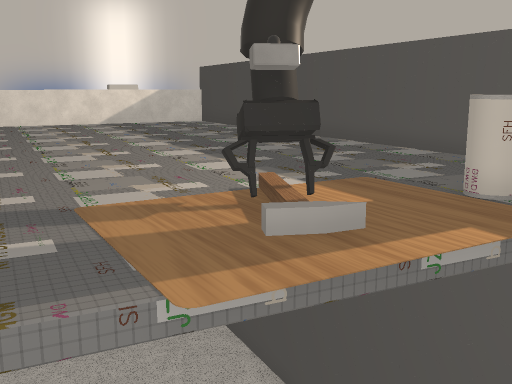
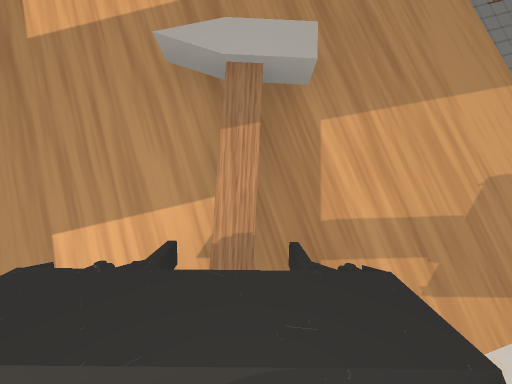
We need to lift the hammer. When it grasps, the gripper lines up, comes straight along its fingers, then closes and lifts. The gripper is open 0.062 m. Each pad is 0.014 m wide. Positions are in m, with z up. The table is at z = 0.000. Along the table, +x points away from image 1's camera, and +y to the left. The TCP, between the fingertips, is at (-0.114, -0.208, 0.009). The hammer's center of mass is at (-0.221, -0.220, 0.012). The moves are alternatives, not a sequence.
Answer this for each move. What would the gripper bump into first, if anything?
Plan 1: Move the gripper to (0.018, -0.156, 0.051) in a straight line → Nothing
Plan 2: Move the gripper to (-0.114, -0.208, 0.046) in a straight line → Nothing
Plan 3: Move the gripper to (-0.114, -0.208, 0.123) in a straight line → Nothing
